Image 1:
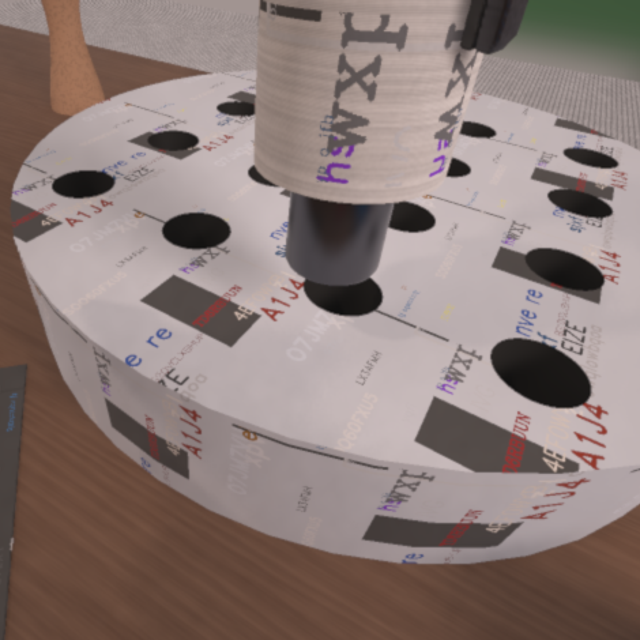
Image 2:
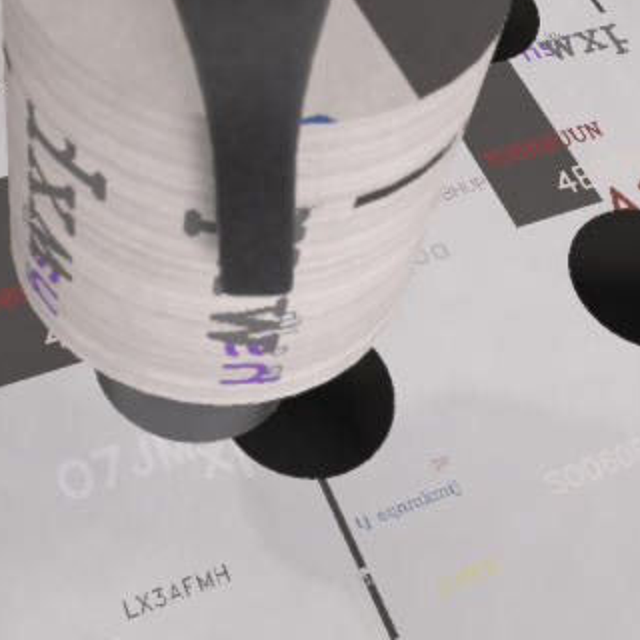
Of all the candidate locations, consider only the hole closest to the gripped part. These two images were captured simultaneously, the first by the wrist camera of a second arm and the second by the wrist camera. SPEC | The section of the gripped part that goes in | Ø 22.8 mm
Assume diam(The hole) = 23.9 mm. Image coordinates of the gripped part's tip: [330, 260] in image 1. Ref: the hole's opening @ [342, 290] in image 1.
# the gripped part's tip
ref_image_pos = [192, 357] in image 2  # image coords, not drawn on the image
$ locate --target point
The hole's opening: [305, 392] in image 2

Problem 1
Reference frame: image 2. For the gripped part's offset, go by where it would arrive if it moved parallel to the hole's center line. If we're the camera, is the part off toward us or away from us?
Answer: toward us
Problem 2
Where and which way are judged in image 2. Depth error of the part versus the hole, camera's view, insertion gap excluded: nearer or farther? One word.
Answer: nearer
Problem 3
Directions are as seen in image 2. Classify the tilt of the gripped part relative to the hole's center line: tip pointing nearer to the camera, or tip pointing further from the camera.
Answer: nearer
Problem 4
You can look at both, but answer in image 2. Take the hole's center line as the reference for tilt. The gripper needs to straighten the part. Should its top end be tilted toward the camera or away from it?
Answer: toward
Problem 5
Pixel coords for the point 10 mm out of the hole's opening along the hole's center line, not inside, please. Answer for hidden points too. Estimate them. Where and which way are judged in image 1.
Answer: [349, 262]
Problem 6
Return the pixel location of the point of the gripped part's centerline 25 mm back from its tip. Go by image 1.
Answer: [347, 159]
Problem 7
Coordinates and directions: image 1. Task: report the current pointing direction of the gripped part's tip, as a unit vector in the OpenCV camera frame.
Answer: [-0.01, 0.76, 0.65]
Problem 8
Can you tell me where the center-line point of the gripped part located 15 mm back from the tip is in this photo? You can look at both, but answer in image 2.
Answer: [205, 281]
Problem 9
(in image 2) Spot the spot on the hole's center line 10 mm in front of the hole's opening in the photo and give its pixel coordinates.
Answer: [317, 356]
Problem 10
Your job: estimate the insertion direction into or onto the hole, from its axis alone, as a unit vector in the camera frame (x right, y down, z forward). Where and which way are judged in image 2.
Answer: [-0.11, 0.59, 0.80]
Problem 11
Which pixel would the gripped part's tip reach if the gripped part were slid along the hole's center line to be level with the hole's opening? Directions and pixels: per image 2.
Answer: [179, 435]
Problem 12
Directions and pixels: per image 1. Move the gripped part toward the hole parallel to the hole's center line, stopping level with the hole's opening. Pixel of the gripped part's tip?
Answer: [317, 322]
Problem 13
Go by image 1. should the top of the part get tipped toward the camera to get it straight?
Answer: yes
